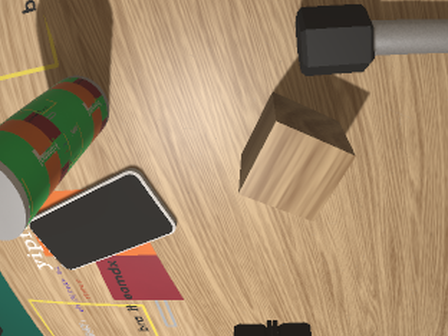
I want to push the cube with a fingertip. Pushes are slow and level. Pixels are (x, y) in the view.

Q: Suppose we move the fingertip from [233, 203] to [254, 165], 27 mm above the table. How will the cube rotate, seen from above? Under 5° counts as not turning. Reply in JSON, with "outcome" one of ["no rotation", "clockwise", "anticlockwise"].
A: {"outcome": "clockwise"}
